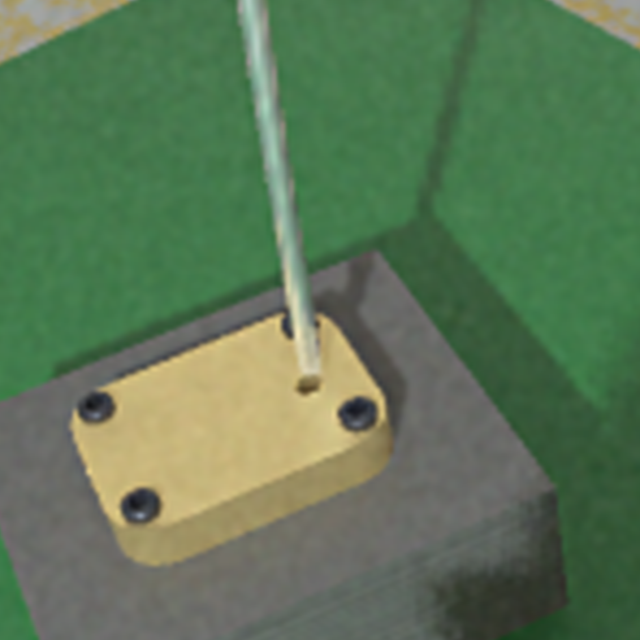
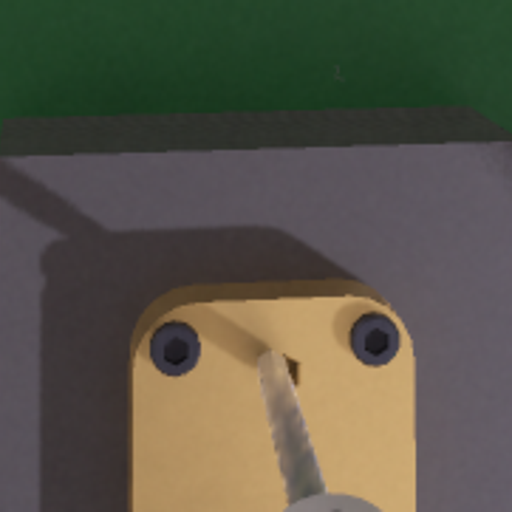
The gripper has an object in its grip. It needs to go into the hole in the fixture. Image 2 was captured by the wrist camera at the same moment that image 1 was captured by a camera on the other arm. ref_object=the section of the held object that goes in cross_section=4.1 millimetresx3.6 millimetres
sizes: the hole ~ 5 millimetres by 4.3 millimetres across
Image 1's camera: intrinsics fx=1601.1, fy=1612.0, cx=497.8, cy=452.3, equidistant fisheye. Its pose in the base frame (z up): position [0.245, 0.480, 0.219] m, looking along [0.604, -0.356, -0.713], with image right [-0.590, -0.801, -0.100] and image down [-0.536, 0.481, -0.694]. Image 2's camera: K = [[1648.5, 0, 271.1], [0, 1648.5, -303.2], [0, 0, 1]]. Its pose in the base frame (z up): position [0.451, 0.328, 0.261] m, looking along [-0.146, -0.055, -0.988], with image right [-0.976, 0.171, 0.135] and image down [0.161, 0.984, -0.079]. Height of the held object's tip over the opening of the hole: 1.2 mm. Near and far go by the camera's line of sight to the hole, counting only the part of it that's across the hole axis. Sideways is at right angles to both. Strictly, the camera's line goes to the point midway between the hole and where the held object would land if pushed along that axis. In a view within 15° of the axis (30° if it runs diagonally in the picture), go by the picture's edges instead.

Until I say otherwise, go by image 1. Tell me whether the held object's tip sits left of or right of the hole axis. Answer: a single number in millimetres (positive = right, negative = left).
1.2

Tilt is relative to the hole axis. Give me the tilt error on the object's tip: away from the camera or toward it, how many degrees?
Toward the camera, 4°

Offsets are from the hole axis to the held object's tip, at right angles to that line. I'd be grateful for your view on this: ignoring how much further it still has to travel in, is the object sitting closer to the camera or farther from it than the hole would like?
farther

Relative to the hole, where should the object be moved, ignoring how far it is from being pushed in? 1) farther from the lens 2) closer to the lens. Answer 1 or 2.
2
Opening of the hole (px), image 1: (308, 384)
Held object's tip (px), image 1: (312, 369)
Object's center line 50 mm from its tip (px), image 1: (268, 107)
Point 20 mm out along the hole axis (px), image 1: (285, 293)
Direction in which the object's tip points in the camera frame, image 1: [0.07, 0.76, 0.65]
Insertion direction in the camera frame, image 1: [0.10, 0.69, 0.71]
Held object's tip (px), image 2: (270, 365)
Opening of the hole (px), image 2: (282, 374)
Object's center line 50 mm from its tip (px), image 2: (305, 489)
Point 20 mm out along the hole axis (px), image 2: (306, 429)
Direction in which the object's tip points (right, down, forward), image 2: [-0.07, 0.15, 0.99]
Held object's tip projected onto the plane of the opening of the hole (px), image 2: (269, 362)
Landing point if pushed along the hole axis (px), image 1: (313, 374)

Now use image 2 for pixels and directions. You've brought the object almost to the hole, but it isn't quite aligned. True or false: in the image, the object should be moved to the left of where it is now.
False

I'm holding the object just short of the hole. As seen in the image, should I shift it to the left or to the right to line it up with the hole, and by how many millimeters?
To the right, 1.0 mm

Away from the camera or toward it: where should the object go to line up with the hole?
Away from it

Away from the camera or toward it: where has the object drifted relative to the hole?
Toward it
